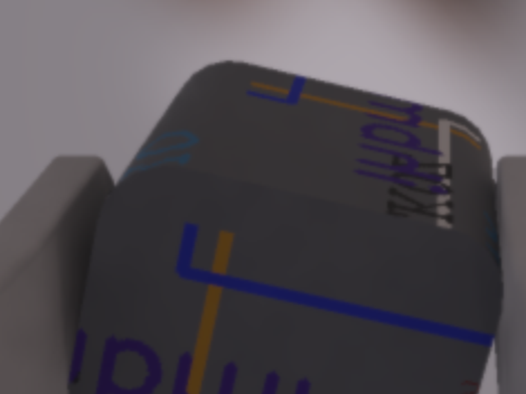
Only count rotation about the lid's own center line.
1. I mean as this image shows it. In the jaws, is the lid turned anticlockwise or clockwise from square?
Clockwise

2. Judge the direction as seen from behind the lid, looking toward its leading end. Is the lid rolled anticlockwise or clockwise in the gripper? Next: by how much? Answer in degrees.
14° clockwise
